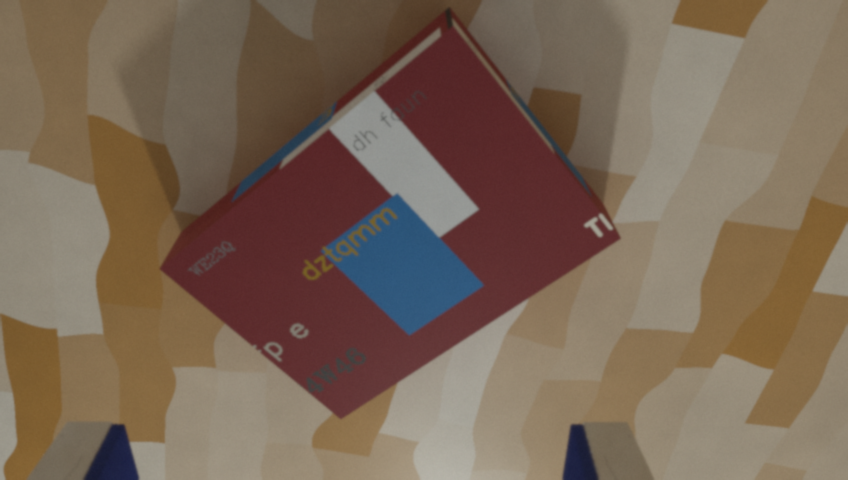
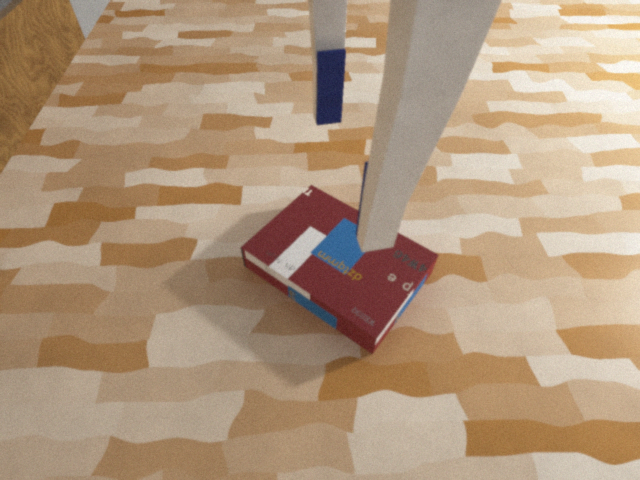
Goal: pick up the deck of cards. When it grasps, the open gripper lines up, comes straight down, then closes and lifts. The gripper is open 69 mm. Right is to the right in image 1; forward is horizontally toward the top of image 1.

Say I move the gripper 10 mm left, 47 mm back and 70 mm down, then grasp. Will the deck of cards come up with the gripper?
No

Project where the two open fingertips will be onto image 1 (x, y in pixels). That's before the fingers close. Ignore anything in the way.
(220, 381) and (467, 381)

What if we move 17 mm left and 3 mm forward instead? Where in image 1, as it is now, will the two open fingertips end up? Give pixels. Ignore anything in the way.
(20, 438) and (459, 438)

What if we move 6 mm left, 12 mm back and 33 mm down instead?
(170, 369) and (501, 369)

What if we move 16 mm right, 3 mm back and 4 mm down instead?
(240, 446) and (653, 446)

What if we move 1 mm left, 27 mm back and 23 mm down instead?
(195, 457) and (528, 457)
